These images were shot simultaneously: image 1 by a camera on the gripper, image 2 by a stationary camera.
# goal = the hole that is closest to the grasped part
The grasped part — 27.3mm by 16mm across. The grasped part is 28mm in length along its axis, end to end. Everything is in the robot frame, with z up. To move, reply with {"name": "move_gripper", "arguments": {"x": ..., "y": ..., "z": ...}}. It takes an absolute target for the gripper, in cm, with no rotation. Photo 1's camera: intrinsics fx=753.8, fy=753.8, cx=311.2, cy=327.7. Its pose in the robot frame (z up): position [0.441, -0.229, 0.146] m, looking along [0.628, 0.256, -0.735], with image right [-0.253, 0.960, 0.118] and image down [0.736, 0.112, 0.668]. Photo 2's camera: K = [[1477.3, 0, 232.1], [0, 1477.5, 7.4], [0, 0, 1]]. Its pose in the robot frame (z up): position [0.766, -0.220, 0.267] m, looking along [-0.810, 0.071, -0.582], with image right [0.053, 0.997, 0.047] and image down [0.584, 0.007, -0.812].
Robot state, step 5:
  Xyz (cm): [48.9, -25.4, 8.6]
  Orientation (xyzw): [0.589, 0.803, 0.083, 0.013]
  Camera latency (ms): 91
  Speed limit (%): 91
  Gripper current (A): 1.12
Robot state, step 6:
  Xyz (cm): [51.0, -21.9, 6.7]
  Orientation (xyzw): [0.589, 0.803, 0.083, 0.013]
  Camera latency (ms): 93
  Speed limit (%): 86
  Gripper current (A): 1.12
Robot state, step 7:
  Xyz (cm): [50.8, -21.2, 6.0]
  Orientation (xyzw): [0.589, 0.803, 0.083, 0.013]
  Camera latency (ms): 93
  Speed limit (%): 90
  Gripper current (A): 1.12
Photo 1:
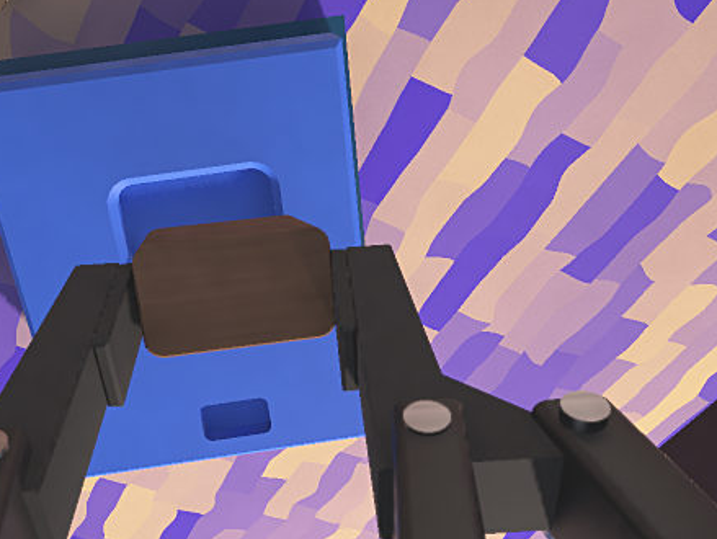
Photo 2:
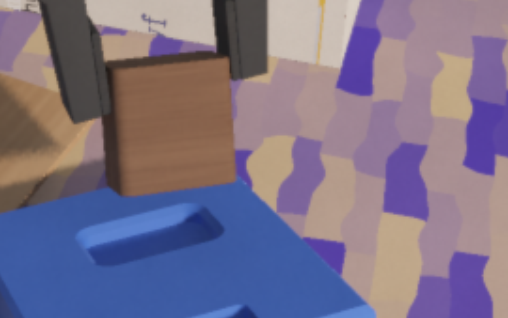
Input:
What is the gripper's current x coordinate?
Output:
50.8 cm
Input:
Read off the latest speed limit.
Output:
90%
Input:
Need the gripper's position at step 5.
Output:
[48.9, -25.4, 8.6]
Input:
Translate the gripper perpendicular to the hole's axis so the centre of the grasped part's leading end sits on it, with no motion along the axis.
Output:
{"name": "move_gripper", "arguments": {"x": 50.6, "y": -21.8, "z": 5.9}}
